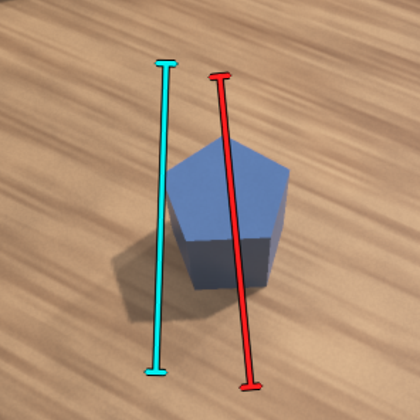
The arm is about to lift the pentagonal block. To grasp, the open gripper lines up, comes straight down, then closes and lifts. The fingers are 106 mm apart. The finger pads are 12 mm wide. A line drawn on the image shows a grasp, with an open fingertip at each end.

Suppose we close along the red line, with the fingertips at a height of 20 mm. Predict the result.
It's held firmly, and lifts cleanly.
